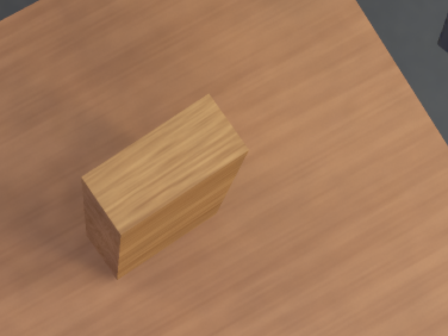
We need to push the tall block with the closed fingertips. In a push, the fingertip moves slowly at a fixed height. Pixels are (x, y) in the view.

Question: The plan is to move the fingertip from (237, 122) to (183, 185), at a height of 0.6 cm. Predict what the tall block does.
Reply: It slides along with almost no turn.
